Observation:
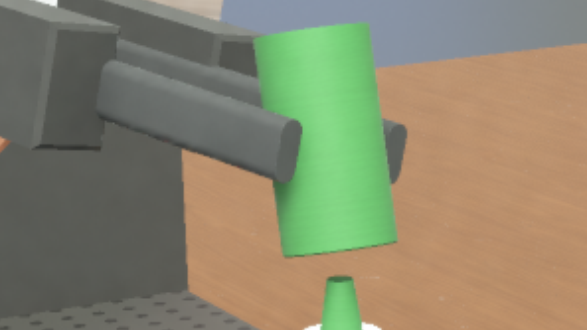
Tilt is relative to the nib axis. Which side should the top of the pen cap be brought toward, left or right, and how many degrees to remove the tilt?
Right, 6°
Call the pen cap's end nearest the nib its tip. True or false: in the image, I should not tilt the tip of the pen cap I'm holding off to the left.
False
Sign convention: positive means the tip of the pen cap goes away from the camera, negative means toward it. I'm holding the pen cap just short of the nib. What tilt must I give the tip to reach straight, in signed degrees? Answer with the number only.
12
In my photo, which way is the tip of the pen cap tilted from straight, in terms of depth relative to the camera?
Toward the camera
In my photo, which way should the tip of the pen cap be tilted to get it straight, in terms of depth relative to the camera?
Away from the camera
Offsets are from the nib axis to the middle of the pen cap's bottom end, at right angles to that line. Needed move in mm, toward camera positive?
2.4 mm
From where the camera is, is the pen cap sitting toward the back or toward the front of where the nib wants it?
back
